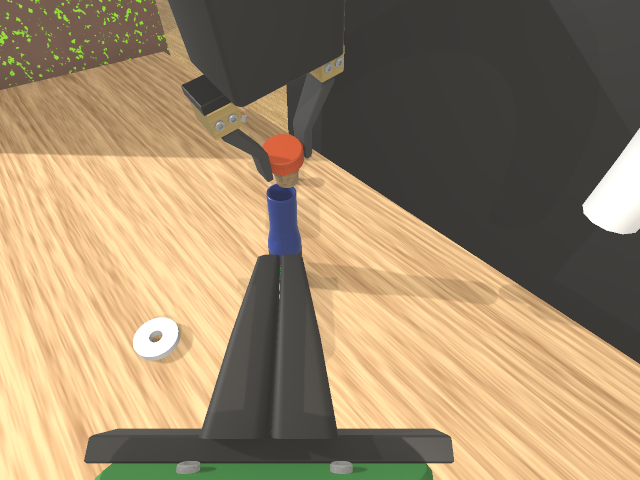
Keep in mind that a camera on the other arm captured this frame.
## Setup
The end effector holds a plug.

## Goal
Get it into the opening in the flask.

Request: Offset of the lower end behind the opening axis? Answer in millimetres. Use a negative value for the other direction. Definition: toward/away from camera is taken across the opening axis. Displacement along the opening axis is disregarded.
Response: 3.5
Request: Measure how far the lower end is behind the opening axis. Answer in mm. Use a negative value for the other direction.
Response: 3.5
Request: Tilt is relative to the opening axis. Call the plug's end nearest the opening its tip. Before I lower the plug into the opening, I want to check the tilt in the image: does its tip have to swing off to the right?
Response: No
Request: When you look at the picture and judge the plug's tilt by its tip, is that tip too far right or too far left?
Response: The tip is too far right.
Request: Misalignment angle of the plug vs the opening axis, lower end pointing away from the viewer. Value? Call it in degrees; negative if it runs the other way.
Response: 13
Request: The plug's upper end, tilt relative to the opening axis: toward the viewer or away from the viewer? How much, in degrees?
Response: Toward, 13°
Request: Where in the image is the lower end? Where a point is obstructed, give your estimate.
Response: [287, 179]
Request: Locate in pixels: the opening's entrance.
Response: [281, 192]
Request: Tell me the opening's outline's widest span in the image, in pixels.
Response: 27 px
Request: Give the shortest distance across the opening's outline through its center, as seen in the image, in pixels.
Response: 17 px
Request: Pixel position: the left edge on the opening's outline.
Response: [267, 192]
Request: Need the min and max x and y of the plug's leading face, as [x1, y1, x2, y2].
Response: [276, 170, 298, 188]
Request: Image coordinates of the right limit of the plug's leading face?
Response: [298, 178]
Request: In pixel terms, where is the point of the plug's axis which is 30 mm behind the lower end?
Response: [282, 152]
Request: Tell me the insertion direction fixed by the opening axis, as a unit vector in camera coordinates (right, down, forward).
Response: [-0.03, 0.68, 0.74]
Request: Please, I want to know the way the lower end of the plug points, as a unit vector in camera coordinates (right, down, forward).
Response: [0.03, 0.49, 0.87]
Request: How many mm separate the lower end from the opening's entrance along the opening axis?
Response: 9.8 mm
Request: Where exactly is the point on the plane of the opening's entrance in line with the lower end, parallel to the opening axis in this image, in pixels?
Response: [287, 189]
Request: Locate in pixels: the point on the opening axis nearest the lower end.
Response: [280, 182]
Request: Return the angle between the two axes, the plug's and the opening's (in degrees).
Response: 14°
